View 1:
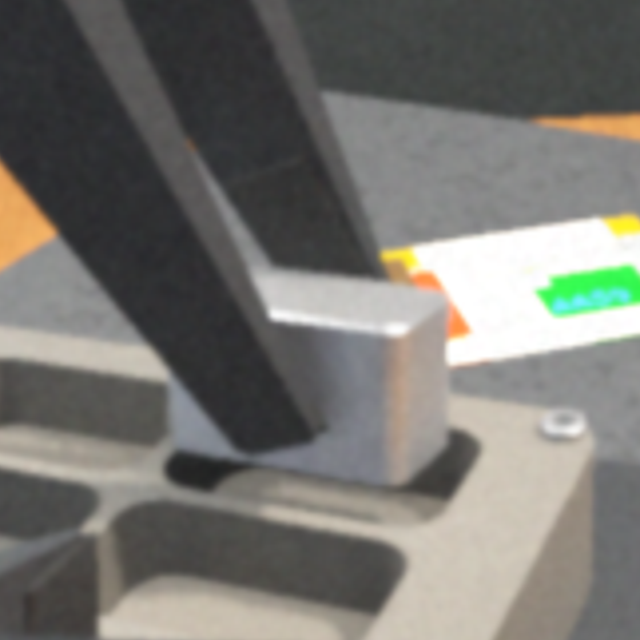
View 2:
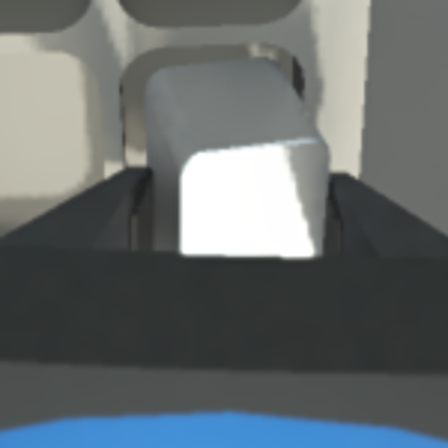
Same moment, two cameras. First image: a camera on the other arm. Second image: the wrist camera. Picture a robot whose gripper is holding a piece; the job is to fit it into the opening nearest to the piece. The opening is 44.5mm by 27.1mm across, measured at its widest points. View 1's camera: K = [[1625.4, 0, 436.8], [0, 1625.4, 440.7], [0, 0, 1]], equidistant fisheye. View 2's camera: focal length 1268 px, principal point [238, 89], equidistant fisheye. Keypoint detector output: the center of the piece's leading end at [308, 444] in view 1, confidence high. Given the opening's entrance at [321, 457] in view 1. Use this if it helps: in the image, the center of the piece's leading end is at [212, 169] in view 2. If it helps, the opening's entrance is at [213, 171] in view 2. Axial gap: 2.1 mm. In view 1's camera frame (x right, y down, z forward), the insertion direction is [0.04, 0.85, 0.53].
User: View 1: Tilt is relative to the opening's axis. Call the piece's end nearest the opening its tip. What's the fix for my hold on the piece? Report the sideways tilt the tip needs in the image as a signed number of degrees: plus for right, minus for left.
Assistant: 4°
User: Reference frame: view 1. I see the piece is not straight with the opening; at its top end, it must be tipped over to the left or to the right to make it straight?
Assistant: It must be tipped to the left.
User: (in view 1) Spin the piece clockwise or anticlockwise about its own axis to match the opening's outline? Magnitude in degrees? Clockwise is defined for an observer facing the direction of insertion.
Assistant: 1° anticlockwise
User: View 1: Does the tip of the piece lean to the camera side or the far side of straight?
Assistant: It leans to the camera side, by 10°.
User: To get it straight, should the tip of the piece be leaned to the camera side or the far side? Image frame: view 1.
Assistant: Lean it 10° to the far side.
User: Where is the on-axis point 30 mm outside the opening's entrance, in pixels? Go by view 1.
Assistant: [305, 274]
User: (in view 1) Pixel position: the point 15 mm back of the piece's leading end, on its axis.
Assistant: [307, 347]
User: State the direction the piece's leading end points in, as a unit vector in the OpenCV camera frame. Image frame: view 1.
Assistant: [-0.02, 0.93, 0.38]
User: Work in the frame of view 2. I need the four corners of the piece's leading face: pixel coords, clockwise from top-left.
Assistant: [146, 70], [279, 55], [270, 256], [151, 274]
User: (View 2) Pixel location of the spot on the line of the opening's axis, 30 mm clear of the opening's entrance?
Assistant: [227, 299]
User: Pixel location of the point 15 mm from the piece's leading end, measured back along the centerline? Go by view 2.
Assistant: [238, 227]
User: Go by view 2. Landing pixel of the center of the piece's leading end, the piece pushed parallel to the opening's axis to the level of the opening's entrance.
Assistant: [211, 161]
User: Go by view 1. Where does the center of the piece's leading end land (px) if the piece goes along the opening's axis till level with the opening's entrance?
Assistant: [309, 456]
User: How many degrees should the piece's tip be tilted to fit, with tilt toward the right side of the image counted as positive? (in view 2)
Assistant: 10°
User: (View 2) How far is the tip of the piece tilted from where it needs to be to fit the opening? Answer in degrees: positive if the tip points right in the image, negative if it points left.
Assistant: -10°
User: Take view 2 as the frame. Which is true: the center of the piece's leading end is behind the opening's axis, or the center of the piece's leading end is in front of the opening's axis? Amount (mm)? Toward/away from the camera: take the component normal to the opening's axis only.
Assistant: 1.9 mm in front
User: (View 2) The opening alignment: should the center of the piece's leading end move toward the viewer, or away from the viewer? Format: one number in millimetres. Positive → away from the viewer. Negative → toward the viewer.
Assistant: 1.9
